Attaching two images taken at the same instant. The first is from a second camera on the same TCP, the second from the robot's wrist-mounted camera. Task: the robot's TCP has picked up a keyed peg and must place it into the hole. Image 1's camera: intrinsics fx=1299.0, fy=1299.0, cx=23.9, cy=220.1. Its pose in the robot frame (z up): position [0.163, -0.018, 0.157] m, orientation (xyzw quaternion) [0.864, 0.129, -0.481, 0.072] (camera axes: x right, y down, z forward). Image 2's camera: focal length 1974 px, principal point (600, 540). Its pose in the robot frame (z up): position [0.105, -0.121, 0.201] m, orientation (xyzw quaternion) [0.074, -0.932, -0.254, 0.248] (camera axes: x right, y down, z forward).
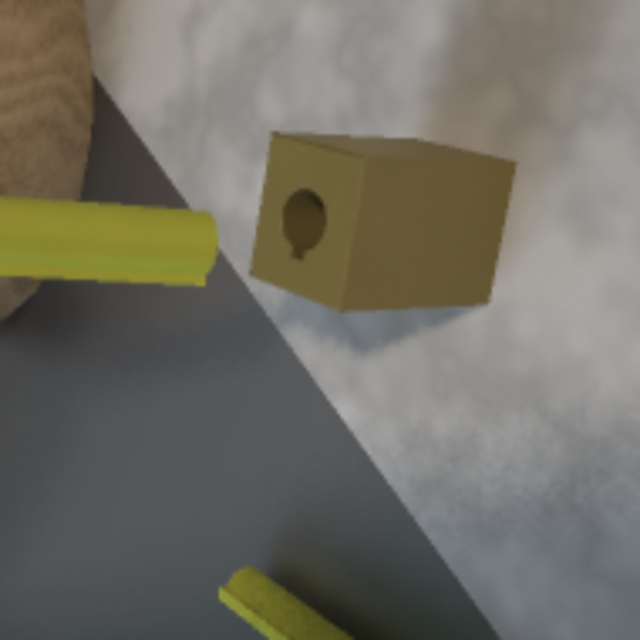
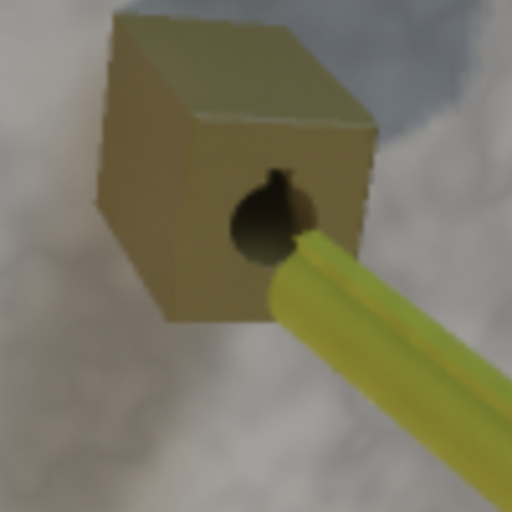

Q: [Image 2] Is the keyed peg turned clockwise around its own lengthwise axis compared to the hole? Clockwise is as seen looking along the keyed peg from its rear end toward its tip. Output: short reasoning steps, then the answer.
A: Across its tip, its midline runs from (268, 301) to (349, 275)
Matched to the hole, that would run from (269, 291) to (349, 284)
So it's rolled about 13° counterclockwise
Answer: No
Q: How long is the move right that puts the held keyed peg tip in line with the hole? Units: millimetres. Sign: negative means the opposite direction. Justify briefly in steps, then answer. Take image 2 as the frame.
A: Tip at (309, 288), hole at (274, 225)
Gap along the axis ≈ 19.9 mm
Pushed straight in, it lands at (244, 201)
Its miss has a component of 27.7 px left
Scale that way ≈ 10.27 px/mm
Offset = 27.7 / 10.27 = 2.7 mm
Answer: 2.7
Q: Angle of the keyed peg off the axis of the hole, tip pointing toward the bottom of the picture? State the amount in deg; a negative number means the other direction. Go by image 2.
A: -4
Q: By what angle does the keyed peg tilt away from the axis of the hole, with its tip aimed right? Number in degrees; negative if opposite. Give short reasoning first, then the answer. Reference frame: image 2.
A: Tip at (309, 288)
20 mm back along its center line: (436, 391)
If it were straight, that would be at (388, 391)
The difference has a component of 51.2 px right
At about 11.95 px/mm, that's 51.2 / 11.95 = 4.3 mm
Its rear end leans asin(4.3 / 20) = 12° that way, so its tip points left
Answer: -12
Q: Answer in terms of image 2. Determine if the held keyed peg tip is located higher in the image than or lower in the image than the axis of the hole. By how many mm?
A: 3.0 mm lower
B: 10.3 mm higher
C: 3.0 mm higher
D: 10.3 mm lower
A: C
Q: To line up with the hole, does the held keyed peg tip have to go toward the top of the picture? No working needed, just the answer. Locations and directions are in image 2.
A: No
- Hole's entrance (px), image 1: (303, 219)
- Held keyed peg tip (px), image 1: (203, 242)
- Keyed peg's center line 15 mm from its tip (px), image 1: (94, 236)
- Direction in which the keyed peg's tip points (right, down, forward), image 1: [0.94, 0.06, 0.33]
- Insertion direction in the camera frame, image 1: [0.85, 0.00, 0.53]
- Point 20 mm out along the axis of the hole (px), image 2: (342, 313)
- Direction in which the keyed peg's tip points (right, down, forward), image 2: [-0.61, -0.50, 0.62]
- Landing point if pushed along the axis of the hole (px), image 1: (317, 241)
